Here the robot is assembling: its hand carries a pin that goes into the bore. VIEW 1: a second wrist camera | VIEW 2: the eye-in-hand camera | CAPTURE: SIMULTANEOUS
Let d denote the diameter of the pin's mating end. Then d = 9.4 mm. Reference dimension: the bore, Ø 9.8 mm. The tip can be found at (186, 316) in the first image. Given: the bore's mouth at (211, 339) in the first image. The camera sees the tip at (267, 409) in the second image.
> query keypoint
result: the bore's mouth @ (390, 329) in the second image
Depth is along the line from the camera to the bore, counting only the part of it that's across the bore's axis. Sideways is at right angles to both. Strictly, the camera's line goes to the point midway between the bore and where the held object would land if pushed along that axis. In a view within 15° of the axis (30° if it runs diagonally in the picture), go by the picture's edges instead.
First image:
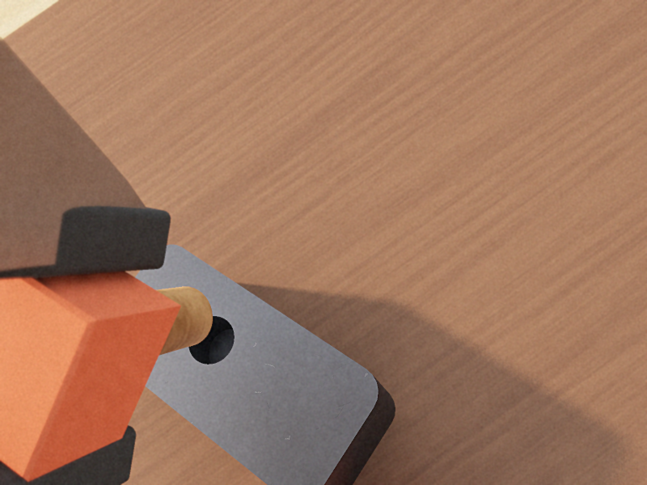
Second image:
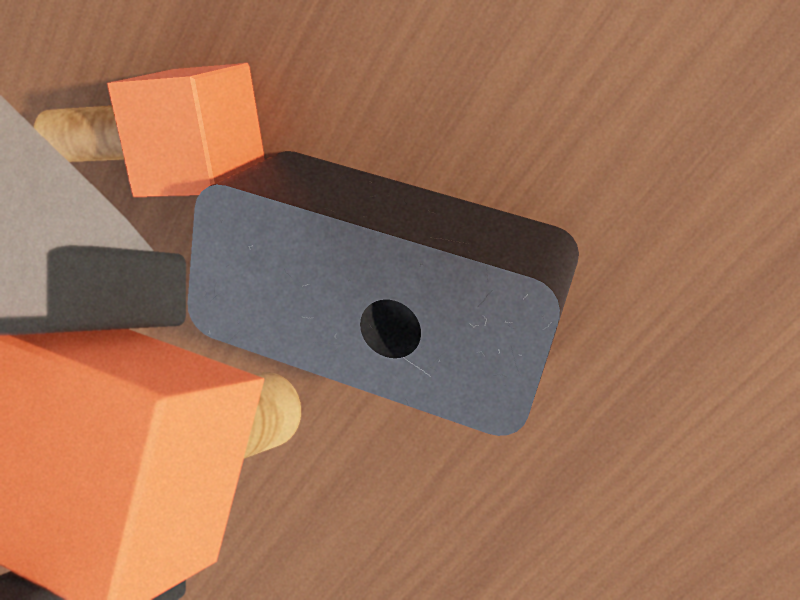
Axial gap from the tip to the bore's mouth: 26.3 mm
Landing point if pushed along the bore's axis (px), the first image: (243, 351)
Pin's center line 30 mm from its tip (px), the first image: (45, 345)
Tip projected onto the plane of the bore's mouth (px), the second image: (344, 325)
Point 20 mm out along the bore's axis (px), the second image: (341, 392)
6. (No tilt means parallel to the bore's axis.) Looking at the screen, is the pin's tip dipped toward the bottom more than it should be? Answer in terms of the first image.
No
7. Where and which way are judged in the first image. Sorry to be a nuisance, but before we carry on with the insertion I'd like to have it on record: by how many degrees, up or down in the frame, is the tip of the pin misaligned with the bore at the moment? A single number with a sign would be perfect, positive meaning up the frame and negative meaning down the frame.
+21°
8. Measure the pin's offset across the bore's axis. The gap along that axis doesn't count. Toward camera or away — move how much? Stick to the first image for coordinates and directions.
7.3 mm away from the camera.
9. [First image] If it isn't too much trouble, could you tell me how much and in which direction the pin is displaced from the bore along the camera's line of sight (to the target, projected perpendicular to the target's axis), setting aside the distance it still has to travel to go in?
7.3 mm toward the camera
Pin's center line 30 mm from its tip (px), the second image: (104, 453)
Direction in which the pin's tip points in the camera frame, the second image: [0.32, 0.00, 0.95]
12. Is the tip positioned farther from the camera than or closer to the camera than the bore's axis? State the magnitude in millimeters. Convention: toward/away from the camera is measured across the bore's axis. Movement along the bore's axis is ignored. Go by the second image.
Farther, 4.7 mm
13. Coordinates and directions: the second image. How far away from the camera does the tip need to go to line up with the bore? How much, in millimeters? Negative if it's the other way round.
-4.7
